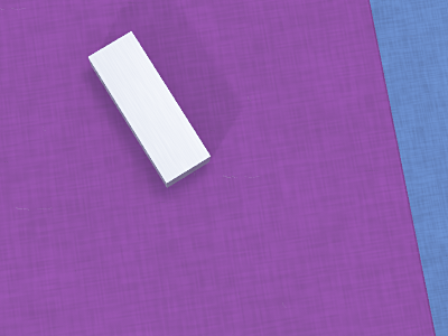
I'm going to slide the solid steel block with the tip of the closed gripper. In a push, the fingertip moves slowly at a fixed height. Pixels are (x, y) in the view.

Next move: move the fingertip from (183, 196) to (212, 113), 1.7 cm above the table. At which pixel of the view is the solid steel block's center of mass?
(149, 109)

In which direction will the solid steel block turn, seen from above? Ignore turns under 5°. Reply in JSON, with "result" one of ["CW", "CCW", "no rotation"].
{"result": "CCW"}
